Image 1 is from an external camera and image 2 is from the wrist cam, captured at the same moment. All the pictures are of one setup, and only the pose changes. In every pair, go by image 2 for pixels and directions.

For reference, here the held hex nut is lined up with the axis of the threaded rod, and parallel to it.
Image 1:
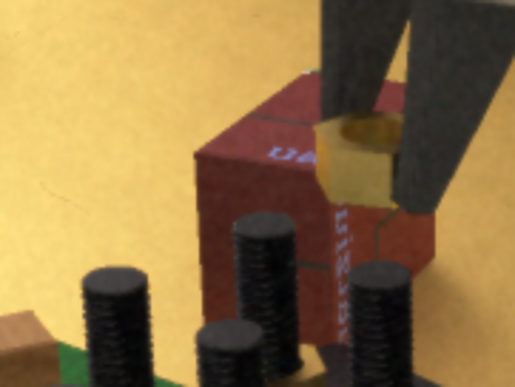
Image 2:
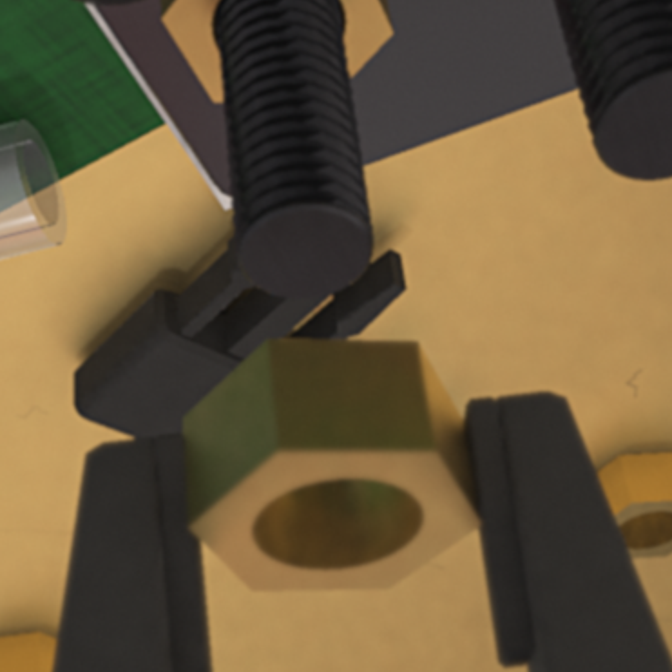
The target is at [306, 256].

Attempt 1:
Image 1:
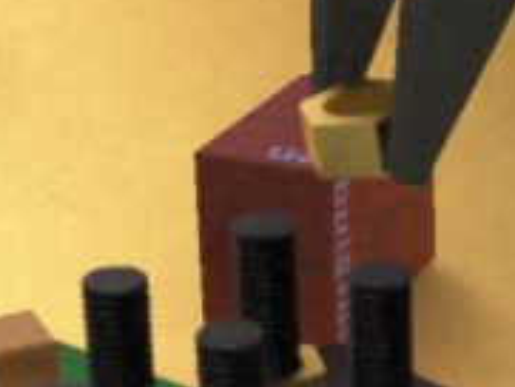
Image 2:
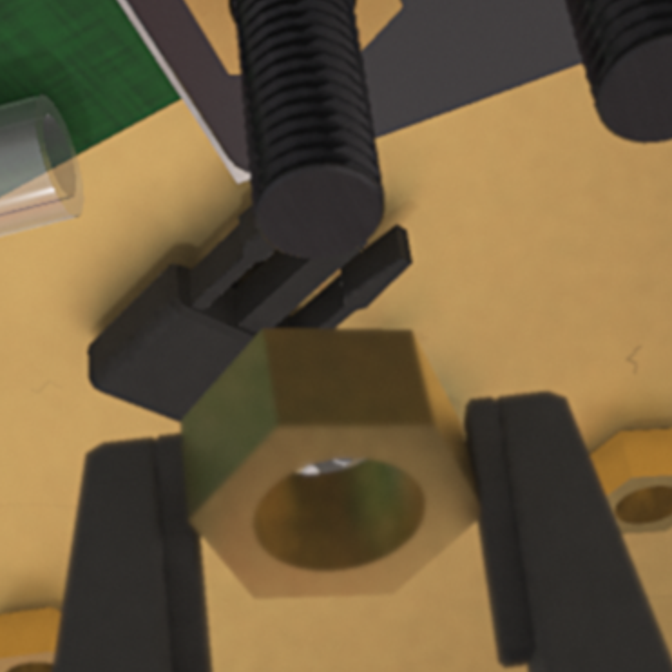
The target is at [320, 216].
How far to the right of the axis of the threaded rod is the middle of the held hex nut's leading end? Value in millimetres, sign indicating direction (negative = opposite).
-1.9
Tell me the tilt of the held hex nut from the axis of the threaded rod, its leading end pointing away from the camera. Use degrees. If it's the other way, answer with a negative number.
8
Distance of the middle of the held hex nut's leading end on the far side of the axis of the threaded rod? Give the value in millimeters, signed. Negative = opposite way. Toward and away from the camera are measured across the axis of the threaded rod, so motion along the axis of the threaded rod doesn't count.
-2.2
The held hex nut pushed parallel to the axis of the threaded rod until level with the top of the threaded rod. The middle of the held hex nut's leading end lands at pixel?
[296, 200]

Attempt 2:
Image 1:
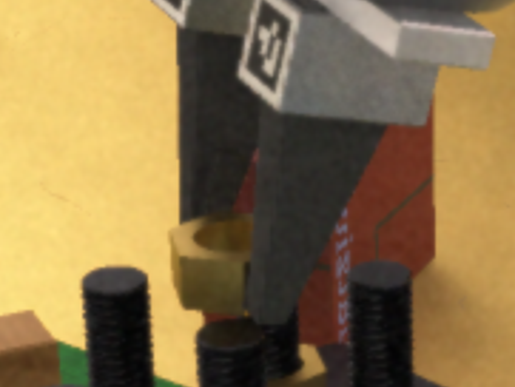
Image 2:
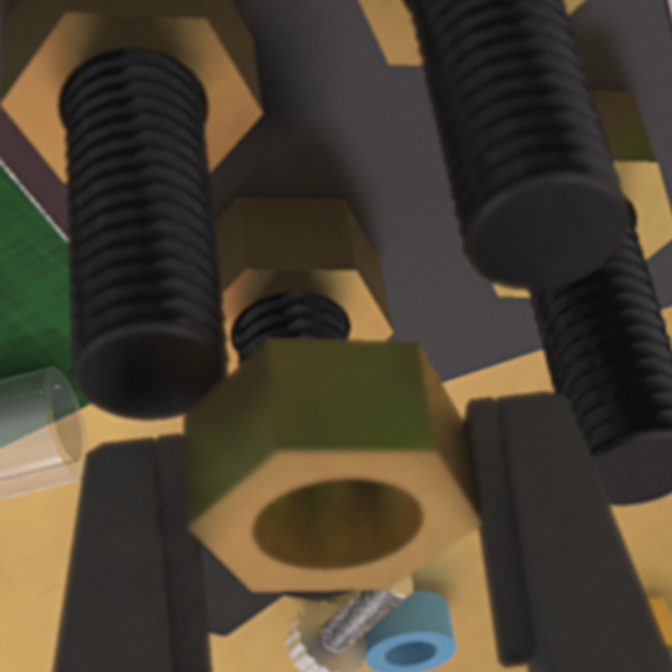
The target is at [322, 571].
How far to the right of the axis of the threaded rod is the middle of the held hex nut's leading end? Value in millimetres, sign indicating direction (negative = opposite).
2.0
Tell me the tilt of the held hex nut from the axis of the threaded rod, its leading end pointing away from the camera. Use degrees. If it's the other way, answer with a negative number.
0
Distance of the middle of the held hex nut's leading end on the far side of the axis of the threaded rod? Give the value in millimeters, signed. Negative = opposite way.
-26.7
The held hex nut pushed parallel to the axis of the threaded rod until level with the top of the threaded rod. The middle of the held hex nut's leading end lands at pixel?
[323, 400]
